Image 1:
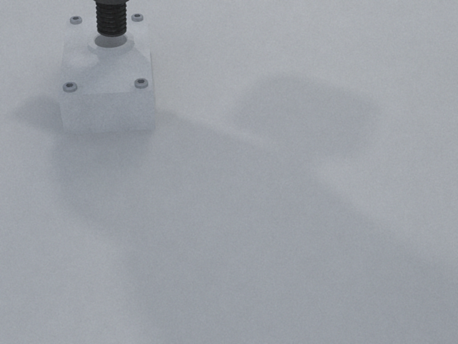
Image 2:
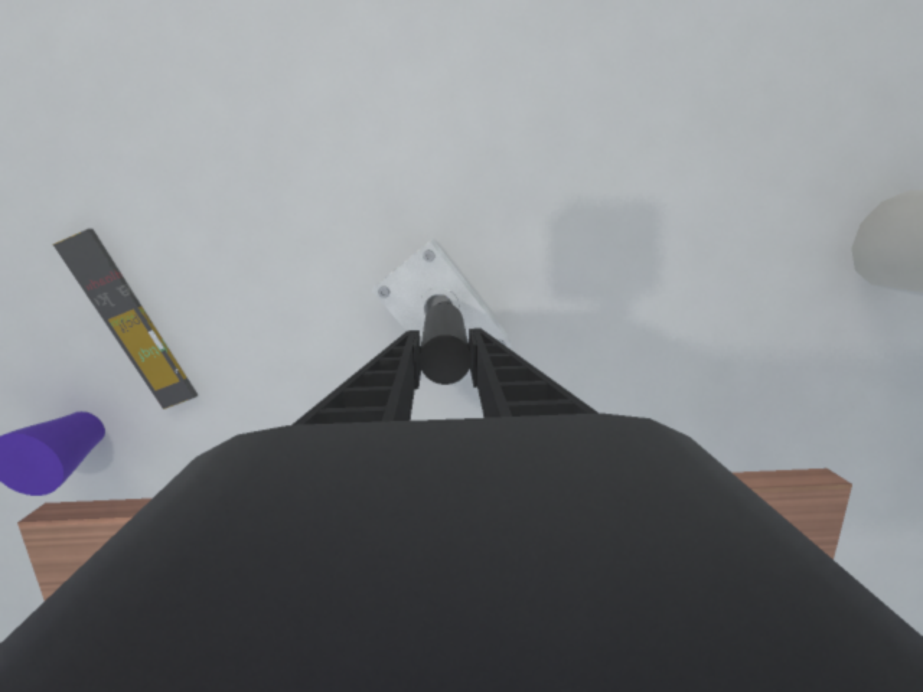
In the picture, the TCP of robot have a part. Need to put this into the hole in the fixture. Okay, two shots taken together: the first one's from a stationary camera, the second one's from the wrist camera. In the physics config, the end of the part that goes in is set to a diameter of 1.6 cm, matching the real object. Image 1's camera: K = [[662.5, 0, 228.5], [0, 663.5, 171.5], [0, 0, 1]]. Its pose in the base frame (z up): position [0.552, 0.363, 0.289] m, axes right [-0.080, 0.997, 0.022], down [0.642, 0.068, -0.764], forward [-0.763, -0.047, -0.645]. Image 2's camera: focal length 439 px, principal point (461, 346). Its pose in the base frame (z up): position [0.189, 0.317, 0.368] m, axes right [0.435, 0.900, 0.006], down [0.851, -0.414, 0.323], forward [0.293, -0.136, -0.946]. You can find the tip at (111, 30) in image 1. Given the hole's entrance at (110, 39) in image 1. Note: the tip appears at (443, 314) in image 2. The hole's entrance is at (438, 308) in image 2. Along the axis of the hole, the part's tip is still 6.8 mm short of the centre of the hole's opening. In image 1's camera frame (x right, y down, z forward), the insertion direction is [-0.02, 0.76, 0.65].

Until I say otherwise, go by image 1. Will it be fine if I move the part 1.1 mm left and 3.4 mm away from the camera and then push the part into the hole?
No. Tilt the part's tail end 4° left, pivoting on its tip. Then make that move, and push it straight in.
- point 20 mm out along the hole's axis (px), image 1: (106, 4)
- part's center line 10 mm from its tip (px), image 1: (111, 12)
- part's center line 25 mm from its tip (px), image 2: (444, 324)
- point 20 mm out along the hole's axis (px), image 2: (437, 317)
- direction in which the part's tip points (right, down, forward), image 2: [-0.05, -0.27, 0.96]
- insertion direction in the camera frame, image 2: [-0.01, -0.32, 0.95]
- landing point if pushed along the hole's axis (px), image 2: (444, 311)
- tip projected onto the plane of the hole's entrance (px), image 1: (113, 42)

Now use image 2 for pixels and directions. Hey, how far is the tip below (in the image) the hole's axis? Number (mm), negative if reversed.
1.8

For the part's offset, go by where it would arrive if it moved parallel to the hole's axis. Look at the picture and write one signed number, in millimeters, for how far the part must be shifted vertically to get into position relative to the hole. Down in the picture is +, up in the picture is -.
-1.8 mm
